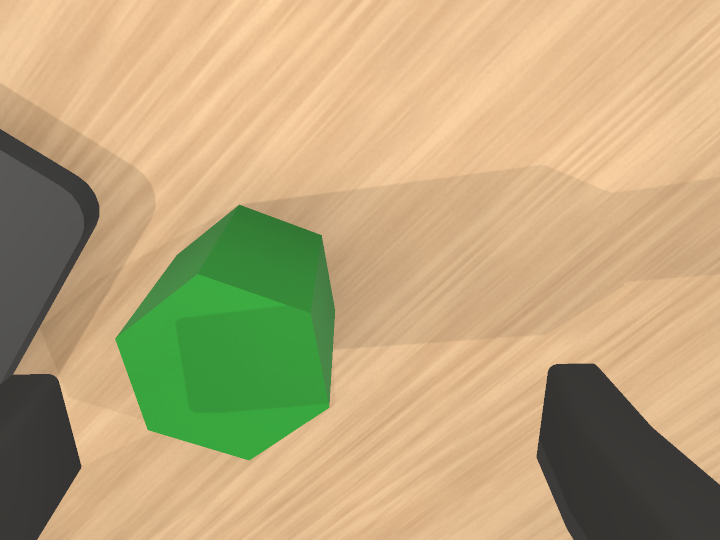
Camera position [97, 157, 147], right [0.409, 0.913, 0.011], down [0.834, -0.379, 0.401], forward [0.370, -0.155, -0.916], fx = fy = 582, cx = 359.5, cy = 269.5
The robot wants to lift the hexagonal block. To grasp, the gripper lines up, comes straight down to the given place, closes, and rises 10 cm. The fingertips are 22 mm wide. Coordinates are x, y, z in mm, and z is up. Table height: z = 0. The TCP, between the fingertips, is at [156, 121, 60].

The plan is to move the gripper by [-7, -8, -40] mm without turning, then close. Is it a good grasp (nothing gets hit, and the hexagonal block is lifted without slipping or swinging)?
Yes

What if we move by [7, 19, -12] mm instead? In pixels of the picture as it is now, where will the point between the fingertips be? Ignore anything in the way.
[410, 374]

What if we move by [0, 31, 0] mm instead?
[465, 360]
